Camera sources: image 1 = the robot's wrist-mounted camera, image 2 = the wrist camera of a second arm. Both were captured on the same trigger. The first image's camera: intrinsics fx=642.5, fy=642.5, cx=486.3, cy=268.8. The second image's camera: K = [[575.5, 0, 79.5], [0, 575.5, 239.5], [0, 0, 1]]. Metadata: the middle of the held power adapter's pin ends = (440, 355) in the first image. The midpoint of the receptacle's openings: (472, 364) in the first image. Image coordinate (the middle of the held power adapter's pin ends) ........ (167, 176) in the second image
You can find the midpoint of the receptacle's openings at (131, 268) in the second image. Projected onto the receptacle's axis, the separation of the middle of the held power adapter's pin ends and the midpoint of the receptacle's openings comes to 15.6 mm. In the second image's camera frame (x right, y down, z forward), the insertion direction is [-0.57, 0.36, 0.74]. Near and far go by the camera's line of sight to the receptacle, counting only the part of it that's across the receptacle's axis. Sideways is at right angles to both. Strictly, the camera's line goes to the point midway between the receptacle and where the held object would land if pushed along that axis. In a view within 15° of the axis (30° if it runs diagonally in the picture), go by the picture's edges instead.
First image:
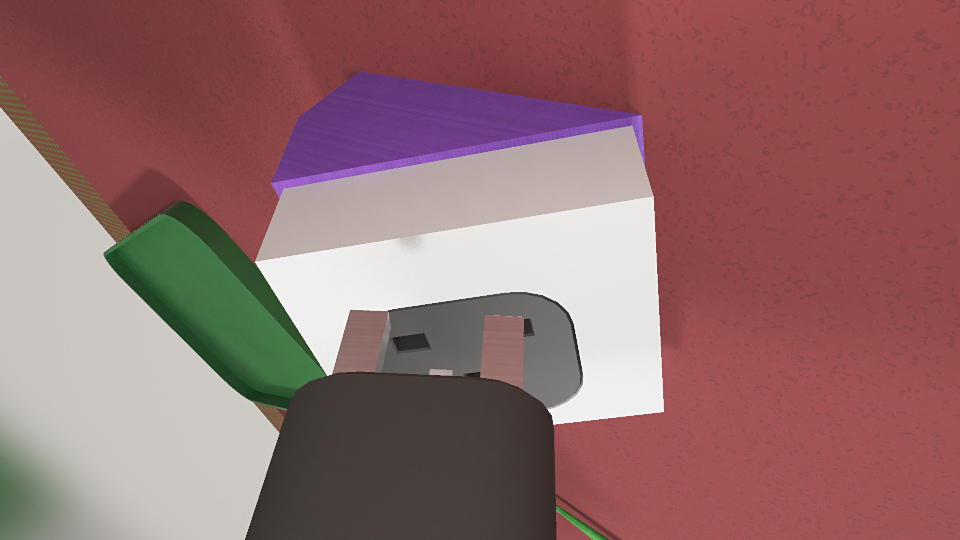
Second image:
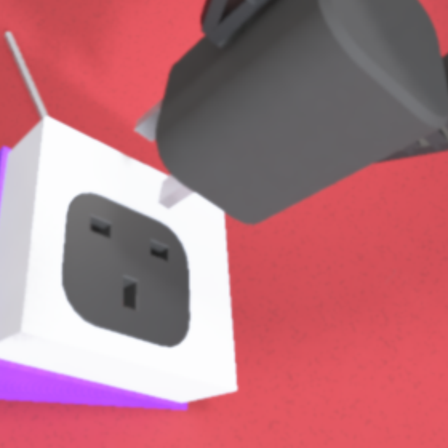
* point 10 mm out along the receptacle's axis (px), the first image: (471, 403)
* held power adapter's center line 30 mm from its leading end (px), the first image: (417, 523)
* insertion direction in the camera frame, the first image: [0.01, -0.69, 0.72]
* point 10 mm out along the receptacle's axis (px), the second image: (154, 256)
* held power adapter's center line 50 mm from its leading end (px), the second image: (317, 68)
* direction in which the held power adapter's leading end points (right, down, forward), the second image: [-0.53, 0.38, 0.76]
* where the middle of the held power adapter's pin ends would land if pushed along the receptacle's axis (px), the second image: (132, 199)
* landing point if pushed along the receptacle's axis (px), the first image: (445, 291)
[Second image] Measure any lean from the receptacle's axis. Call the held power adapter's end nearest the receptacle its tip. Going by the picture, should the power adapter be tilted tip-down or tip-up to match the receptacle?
tip-up
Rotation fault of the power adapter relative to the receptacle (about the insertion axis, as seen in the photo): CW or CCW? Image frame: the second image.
CW
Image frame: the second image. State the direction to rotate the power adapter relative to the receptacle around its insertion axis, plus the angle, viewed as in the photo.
counterclockwise, 12°
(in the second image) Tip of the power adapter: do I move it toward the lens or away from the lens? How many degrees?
Toward the lens, 2°
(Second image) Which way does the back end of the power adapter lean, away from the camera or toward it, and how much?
Toward the camera, 2 degrees.
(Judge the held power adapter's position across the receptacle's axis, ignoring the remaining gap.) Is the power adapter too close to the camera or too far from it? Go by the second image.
Too far
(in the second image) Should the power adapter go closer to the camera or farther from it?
Closer
